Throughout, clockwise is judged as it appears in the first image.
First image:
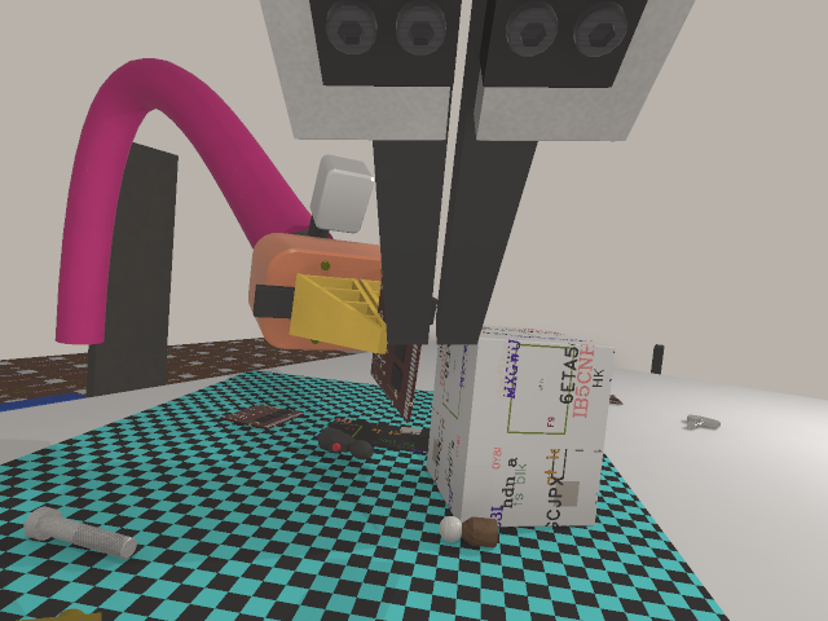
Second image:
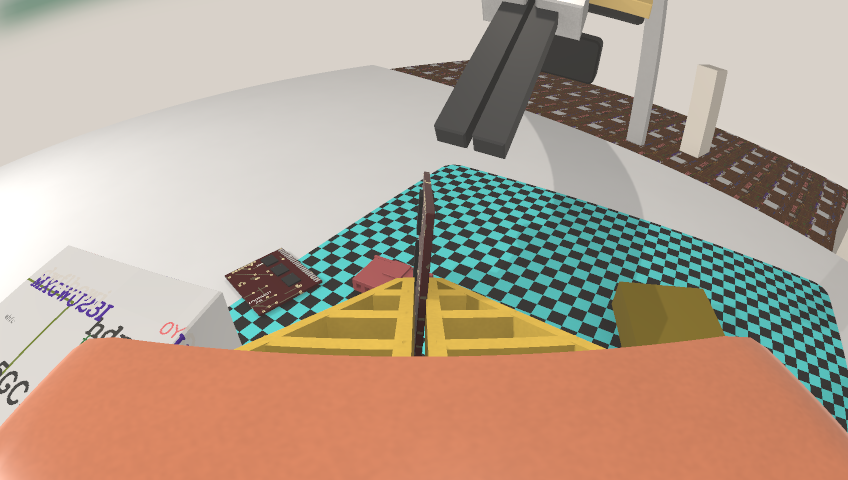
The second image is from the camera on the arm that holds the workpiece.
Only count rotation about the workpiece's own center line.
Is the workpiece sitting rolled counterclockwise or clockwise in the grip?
counterclockwise

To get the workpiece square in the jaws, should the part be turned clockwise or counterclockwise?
clockwise
